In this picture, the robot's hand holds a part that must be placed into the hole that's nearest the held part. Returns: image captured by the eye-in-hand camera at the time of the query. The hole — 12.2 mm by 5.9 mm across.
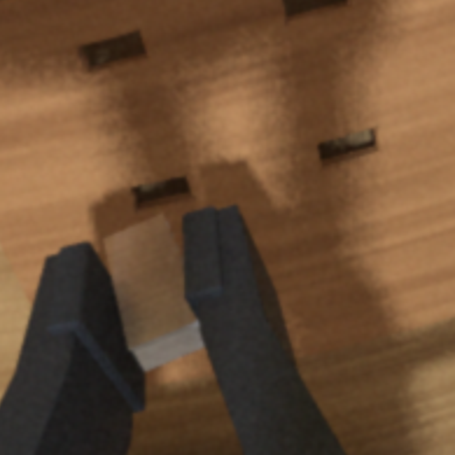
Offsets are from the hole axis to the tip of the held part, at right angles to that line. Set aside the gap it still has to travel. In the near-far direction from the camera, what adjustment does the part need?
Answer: Move it farther from the camera.

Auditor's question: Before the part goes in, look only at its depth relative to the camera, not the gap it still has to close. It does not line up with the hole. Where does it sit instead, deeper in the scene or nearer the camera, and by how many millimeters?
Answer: Nearer the camera, 4 mm

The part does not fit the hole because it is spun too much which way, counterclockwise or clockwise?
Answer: counterclockwise

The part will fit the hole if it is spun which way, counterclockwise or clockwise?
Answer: clockwise

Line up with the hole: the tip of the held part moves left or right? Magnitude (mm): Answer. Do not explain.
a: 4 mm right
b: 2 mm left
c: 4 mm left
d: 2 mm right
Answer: a

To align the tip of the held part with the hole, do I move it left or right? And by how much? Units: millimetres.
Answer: 4 mm right

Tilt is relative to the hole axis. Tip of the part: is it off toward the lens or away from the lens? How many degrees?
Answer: Away from the lens, 4.9°

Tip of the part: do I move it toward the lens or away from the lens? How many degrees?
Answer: Toward the lens, 4.9°

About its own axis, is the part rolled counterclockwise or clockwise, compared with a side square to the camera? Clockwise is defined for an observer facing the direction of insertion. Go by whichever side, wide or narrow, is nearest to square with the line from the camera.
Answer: Counterclockwise

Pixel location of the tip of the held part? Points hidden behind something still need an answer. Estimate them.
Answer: x=138, y=236

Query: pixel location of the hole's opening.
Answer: x=161, y=194

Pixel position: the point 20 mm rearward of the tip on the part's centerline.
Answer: x=158, y=300

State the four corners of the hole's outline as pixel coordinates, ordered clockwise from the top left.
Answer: x=129, y=189, x=186, y=177, x=193, y=199, x=137, y=211

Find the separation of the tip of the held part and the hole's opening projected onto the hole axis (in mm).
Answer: 21

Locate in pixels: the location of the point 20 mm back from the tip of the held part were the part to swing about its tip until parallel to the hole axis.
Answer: x=131, y=308

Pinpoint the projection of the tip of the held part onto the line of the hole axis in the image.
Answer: x=157, y=255

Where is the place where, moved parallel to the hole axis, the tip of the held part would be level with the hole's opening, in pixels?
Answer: x=144, y=176

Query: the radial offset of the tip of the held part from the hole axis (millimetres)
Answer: 6
